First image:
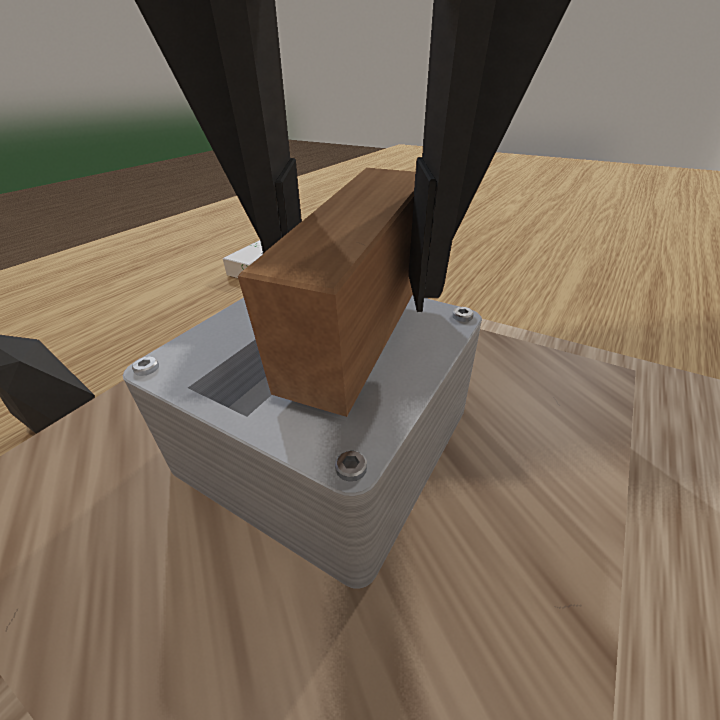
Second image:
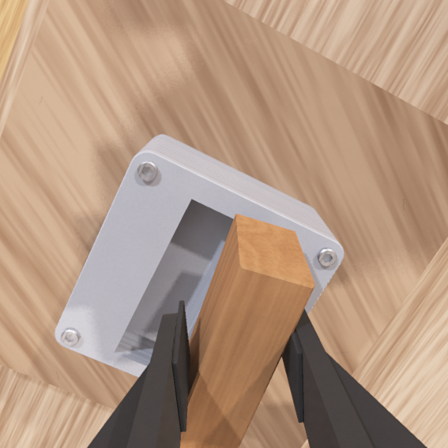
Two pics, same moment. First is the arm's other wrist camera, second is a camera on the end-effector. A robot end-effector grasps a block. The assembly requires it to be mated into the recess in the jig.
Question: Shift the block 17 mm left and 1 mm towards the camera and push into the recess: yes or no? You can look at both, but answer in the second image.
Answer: No. Swing the block's back end 5° towards the camera, pivoting on its leading end. Roll it 9° clockwise, as seen from its back end. Then make that move, and slide it straight in.
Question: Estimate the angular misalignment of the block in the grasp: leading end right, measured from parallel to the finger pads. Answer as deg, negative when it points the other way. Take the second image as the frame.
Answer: +2
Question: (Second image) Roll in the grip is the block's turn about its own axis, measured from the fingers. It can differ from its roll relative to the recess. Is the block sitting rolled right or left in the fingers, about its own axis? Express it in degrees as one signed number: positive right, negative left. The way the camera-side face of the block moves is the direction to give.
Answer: +22
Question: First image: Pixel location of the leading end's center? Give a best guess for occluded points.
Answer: (359, 327)
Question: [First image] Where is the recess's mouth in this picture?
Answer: (297, 336)
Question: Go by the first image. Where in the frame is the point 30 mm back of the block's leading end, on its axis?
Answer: (354, 213)
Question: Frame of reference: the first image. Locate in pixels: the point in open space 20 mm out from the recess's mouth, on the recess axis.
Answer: (288, 268)
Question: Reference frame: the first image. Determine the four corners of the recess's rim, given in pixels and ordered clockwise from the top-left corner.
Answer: (187, 387), (330, 285), (379, 298), (246, 417)
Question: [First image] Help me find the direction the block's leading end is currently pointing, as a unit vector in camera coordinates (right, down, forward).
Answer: [0.04, 0.74, 0.67]
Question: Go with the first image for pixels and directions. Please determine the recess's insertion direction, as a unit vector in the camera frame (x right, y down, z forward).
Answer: [0.02, 0.79, 0.61]
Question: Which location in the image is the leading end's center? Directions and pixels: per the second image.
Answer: (232, 303)
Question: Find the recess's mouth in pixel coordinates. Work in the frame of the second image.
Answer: (177, 292)
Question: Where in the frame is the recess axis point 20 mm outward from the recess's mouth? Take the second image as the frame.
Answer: (171, 326)
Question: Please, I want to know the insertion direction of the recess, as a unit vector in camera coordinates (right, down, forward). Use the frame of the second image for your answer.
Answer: [-0.01, -0.29, 0.96]
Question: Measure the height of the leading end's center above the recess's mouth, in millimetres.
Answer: 5 mm
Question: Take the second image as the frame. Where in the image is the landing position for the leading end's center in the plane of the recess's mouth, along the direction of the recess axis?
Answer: (232, 296)
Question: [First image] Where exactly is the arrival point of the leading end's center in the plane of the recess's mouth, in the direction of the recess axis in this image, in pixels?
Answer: (360, 341)
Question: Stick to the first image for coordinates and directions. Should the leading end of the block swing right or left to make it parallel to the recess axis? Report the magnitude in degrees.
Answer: Left, 1°
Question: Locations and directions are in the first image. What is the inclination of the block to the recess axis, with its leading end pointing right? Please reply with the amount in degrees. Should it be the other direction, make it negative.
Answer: +1
